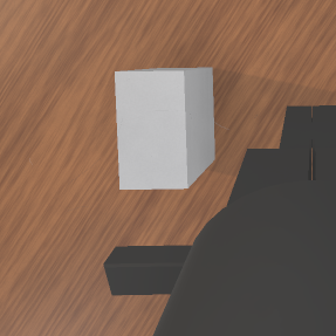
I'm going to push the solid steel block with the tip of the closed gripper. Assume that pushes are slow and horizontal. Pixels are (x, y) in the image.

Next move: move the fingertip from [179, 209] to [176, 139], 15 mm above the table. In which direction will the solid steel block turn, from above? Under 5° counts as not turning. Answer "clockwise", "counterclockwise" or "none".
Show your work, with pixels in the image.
In the image, it goes mostly up.
The center of mass is at [171, 121]. Projected to the push's height, it's at [175, 119].
The push's line passes through the center of mass.
Pushing up, through the center of mass, slides it with almost no turn.
Answer: none
